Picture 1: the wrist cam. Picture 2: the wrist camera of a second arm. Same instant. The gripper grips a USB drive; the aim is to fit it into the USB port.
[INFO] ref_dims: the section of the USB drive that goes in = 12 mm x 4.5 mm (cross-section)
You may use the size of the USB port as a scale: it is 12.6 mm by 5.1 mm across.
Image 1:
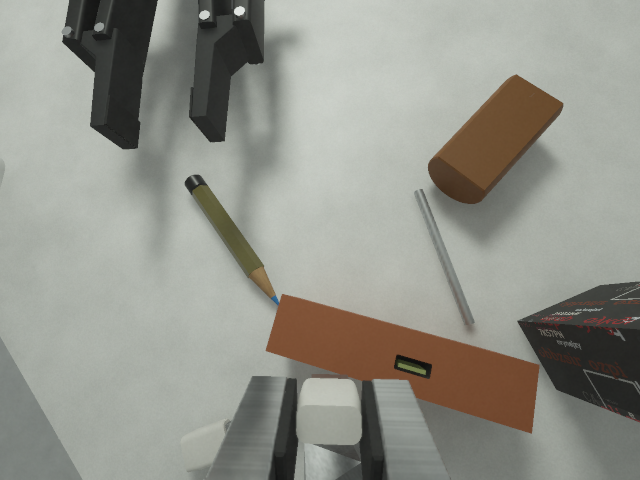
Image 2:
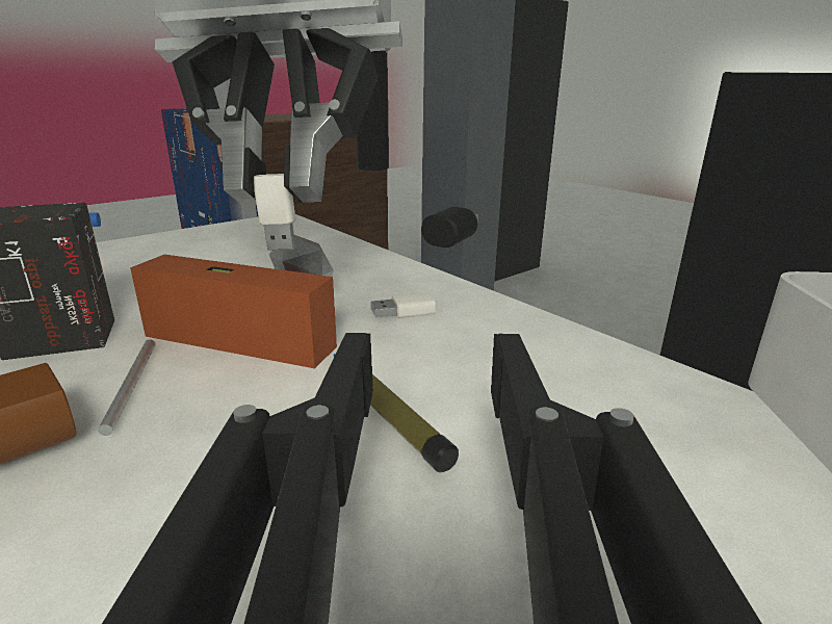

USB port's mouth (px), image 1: (412, 366)
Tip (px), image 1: (329, 381)
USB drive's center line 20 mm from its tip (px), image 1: (329, 403)
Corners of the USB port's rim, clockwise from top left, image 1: (396, 353), (432, 364), (429, 379), (393, 368)
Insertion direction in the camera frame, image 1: [0.10, 0.23, 0.97]
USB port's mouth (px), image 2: (220, 269)
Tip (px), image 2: (281, 248)
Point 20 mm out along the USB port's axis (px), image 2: (213, 227)
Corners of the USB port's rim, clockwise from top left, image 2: (205, 269), (212, 266), (235, 269), (228, 273)
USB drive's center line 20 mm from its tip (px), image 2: (275, 204)
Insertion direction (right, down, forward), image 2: [-0.01, 0.91, 0.42]
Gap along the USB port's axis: 10 mm
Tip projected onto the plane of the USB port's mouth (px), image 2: (283, 269)
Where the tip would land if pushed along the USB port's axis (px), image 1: (331, 374)
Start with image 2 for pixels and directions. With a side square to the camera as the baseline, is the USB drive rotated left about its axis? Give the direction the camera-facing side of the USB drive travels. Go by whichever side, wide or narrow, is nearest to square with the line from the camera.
Yes
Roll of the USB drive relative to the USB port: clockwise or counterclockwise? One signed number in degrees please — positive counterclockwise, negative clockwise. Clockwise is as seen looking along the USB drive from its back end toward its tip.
14
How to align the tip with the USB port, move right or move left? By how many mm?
Left, 28 mm
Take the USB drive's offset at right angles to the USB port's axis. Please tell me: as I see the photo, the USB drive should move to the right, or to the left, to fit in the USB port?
To the left
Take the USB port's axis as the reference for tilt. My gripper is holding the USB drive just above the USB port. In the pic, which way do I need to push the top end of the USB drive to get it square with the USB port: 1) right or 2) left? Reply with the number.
1
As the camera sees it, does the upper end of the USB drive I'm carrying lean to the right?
No
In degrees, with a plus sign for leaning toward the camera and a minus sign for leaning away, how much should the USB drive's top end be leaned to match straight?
+4°
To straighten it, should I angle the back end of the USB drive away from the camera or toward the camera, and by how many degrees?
Toward the camera, 4 degrees
